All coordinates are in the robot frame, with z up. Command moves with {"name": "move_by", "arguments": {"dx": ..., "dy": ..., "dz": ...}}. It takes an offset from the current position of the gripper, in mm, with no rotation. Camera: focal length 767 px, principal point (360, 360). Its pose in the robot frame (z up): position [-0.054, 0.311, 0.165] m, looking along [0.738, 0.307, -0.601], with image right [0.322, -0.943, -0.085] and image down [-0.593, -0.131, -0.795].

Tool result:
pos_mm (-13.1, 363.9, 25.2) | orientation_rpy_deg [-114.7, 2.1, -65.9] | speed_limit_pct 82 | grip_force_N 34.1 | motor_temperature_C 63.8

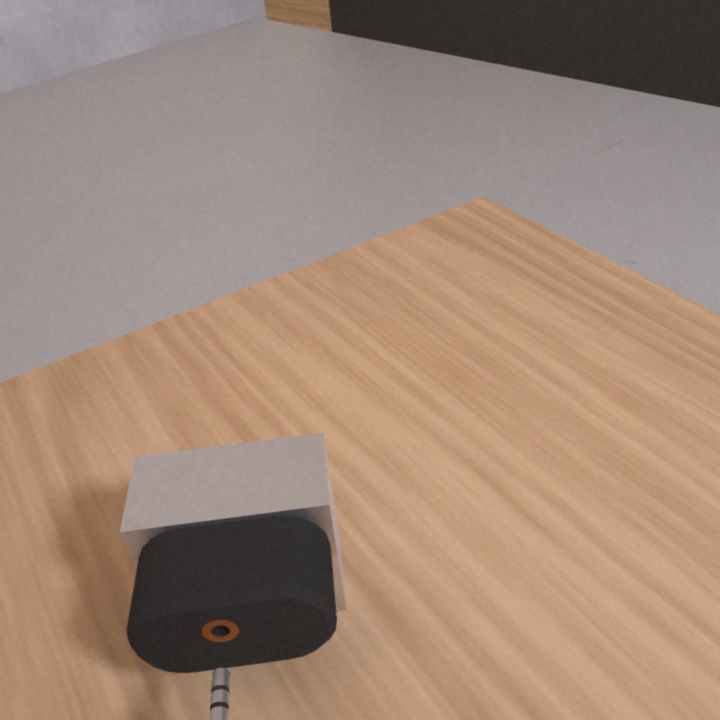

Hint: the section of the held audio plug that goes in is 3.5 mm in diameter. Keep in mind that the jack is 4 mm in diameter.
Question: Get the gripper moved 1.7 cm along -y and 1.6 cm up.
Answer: {"name": "move_by", "arguments": {"dx": 0.0, "dy": -17.0, "dz": 16.0}}
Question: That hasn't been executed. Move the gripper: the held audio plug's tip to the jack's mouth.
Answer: {"name": "move_by", "arguments": {"dx": 6.9, "dy": 3.2, "dz": 2.3}}
